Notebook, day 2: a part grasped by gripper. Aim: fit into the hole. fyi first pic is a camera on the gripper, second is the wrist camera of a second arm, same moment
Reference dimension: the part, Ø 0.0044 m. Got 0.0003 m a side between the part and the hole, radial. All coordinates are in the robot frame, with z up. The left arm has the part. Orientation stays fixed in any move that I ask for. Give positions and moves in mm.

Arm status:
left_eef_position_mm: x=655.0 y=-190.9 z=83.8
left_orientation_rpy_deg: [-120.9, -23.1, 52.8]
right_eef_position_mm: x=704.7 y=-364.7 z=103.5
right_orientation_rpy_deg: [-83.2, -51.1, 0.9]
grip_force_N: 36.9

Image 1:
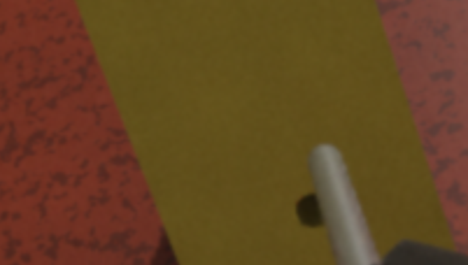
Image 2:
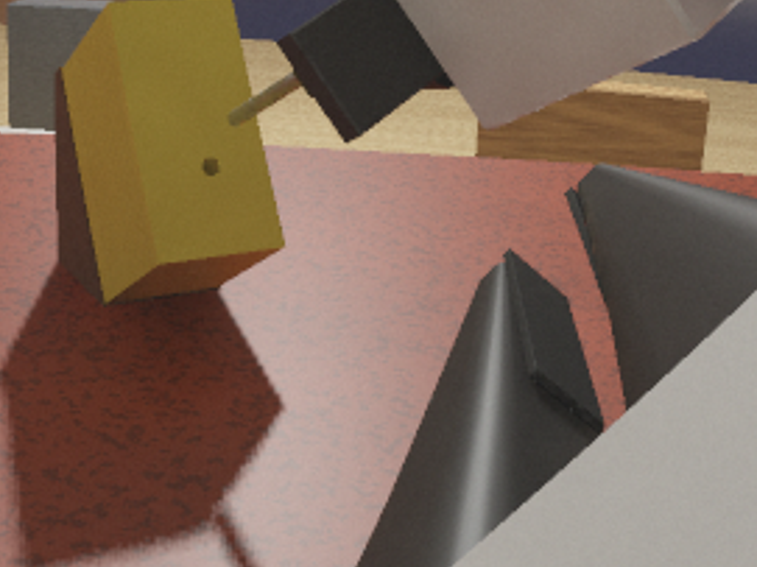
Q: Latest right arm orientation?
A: [-83.2, -51.1, 0.9]
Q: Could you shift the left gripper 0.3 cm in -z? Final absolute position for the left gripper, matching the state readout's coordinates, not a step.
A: x=655.0 y=-190.9 z=80.8
